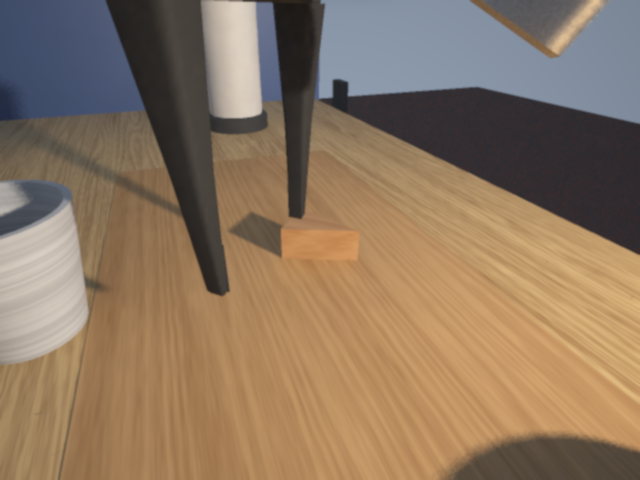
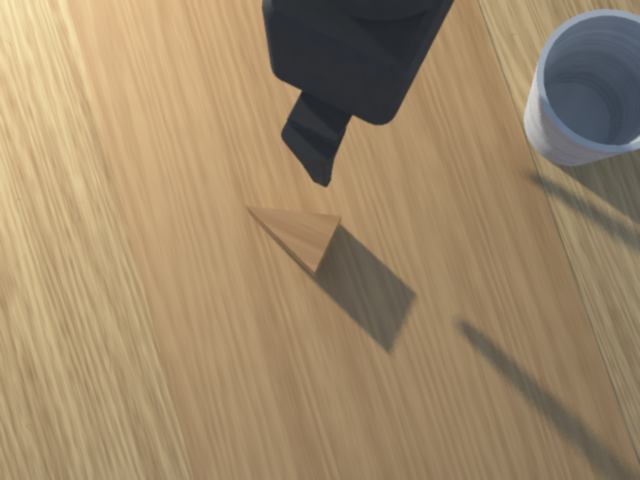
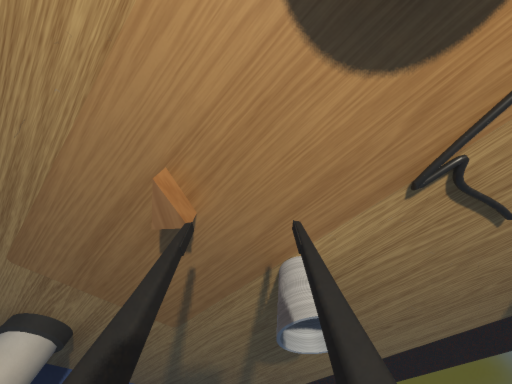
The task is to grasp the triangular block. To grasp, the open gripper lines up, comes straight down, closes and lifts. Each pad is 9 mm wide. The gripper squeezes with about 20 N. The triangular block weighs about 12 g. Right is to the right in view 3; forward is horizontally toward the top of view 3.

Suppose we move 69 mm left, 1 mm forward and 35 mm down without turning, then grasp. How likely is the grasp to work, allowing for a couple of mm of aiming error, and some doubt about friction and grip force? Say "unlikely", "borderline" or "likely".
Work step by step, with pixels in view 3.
Open fingertips: [130, 201] and [212, 200]
Their height above the table: 6 mm
Way in: clear.
The fingers overlap it by 18 mm from their tips.
Width at the pads: 23 mm
Once gripped, the pads press on it about 20° from head-on.
Weight: about 12 g
Center of mass: [170, 206], 2 mm horizontally from the middle of where it's gripped
The pads can hold that.
Answer: likely
